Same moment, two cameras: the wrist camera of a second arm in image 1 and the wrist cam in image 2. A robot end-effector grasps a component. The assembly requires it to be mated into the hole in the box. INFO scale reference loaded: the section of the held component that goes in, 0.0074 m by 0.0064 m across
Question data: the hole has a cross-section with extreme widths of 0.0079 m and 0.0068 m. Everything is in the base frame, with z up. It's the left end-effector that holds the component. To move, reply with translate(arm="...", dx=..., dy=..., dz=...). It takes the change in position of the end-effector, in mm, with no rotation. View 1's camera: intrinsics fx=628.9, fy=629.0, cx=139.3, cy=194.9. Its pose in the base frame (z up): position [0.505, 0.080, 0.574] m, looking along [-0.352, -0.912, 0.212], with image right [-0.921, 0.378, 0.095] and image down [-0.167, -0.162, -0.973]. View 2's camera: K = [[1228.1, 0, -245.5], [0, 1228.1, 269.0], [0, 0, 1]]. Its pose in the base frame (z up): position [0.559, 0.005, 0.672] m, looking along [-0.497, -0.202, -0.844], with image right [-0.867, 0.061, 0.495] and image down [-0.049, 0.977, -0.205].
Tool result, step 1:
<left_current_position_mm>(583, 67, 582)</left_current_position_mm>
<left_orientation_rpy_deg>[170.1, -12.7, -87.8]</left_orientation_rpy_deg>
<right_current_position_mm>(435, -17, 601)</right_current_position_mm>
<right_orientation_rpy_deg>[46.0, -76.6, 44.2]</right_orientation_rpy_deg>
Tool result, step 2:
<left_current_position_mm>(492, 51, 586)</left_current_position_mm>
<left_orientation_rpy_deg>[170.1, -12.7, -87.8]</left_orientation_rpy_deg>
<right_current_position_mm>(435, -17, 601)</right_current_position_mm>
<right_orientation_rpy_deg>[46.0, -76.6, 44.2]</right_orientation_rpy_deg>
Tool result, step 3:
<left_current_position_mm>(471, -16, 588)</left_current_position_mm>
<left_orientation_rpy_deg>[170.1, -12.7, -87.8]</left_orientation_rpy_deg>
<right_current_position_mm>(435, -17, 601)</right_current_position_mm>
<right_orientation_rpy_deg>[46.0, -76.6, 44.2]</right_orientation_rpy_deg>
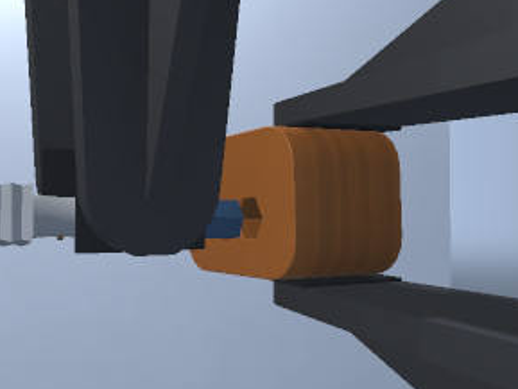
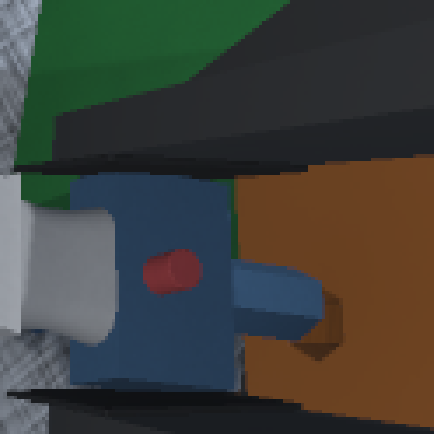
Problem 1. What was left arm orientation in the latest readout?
[170.1, -12.7, -87.8]
